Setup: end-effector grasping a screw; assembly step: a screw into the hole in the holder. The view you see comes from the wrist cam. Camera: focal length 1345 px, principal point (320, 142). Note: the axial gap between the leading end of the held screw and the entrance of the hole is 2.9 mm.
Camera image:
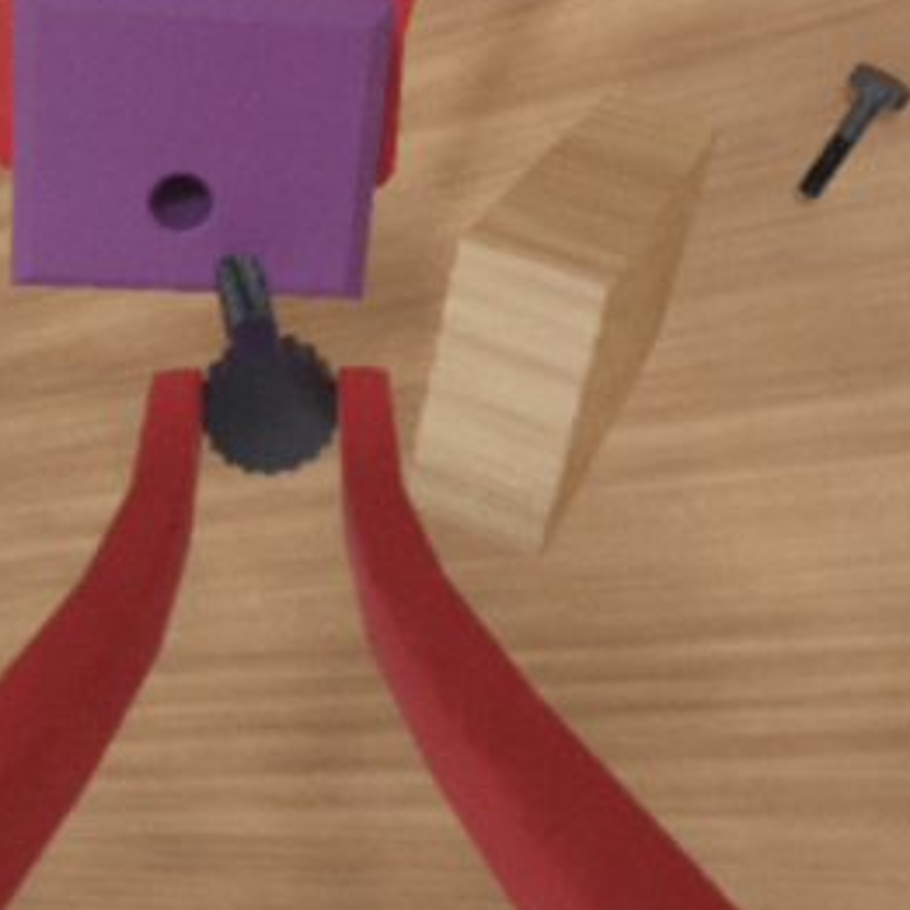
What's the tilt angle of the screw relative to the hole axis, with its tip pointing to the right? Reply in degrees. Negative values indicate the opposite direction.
-5
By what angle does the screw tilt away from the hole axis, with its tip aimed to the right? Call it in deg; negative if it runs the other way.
-5
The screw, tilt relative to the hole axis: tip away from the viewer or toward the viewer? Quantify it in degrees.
0°
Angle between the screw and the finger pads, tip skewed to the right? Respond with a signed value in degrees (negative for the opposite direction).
-8
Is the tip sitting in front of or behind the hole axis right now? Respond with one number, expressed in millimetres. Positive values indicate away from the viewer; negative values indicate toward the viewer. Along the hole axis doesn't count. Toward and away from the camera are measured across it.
6.5
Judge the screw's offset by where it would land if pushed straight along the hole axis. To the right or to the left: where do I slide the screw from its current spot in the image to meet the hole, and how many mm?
To the left, 5.8 mm
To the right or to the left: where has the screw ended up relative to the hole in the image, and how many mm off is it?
To the right, 5.8 mm
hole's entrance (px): (181, 204)
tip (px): (237, 272)
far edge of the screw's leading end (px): (237, 293)
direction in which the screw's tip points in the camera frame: [-0.16, -0.34, 0.93]
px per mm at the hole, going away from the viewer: 8.9
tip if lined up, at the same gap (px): (180, 215)
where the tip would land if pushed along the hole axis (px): (237, 260)
